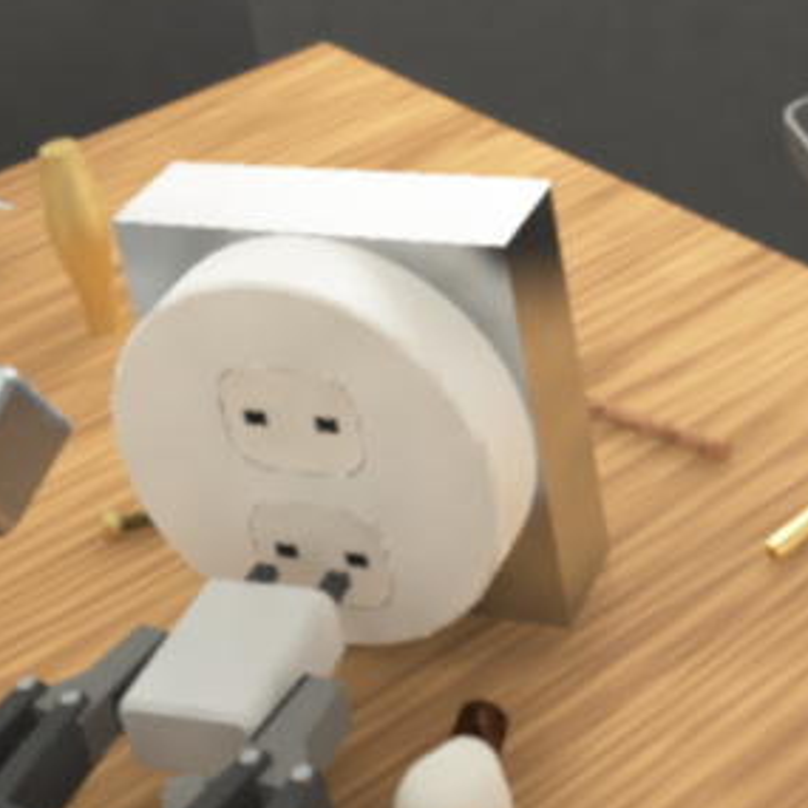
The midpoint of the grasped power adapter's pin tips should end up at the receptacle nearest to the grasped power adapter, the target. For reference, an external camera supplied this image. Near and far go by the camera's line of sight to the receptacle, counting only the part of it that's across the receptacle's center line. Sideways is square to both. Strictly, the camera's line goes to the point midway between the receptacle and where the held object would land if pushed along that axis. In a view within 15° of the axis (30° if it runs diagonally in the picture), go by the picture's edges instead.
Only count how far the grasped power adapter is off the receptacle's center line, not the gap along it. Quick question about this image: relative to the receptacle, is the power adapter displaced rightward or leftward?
It's displaced leftward.
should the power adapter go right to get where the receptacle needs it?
yes
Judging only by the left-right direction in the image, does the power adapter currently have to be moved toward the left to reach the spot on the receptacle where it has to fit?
No
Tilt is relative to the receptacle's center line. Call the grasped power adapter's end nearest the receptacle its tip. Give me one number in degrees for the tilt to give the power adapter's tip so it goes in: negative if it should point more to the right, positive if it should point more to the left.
-2°
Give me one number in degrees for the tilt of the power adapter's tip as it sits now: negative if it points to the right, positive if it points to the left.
+2°
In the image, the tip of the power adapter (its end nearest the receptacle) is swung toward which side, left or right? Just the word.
left
